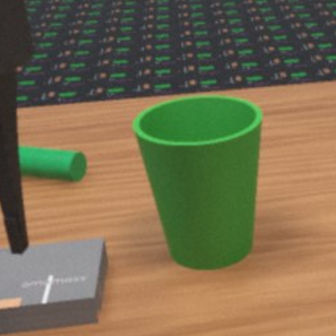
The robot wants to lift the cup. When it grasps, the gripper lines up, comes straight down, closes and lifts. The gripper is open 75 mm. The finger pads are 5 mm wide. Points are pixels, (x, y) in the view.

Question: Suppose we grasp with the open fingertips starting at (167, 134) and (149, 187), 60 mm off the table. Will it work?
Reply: No.
